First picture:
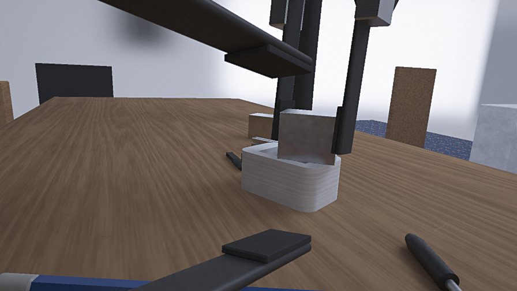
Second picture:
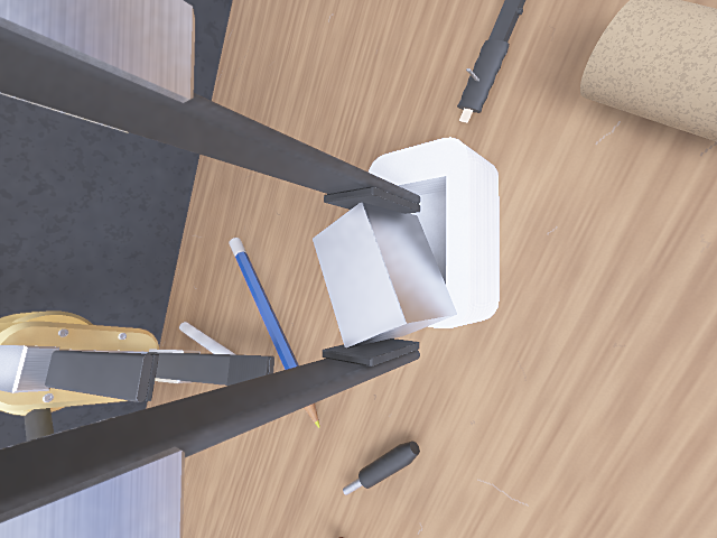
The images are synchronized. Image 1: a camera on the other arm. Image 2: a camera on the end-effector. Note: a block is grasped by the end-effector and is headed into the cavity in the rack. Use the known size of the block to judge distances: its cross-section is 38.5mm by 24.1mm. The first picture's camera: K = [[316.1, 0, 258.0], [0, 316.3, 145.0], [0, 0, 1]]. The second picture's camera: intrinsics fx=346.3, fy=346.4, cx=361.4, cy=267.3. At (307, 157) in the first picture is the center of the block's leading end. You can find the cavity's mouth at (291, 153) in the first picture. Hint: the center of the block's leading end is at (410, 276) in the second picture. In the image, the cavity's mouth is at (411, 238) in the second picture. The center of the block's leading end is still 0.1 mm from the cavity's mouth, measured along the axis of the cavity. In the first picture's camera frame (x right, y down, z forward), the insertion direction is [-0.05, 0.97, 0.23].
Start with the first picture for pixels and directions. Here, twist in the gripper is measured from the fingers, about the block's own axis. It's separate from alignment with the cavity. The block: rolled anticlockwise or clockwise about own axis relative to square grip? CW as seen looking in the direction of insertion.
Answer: Anticlockwise
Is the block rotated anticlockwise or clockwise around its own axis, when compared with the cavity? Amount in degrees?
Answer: 24° anticlockwise
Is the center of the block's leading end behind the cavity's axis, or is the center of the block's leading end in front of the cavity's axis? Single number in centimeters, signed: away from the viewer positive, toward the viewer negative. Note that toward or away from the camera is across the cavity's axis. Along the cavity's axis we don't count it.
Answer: -0.8
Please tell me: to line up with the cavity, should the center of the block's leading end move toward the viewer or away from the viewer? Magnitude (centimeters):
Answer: 0.8 cm away
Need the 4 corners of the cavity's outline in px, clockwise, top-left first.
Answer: (257, 151), (280, 145), (326, 156), (305, 163)
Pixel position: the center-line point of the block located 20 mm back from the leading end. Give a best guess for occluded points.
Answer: (310, 129)
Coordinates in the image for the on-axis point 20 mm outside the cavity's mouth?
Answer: (293, 127)
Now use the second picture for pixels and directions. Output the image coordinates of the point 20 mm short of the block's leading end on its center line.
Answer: (377, 276)
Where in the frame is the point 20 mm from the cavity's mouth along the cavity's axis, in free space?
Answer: (379, 232)
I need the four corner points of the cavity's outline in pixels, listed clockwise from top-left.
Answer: (382, 188), (446, 175), (446, 296), (381, 293)
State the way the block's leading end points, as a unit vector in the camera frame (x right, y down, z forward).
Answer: [0.64, 0.03, 0.77]
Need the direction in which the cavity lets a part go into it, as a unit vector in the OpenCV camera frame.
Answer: [0.64, 0.03, 0.77]
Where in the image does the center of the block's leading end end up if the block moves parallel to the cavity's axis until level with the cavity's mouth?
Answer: (410, 276)
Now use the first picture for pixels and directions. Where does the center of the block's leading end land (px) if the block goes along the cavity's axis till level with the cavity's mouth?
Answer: (307, 158)
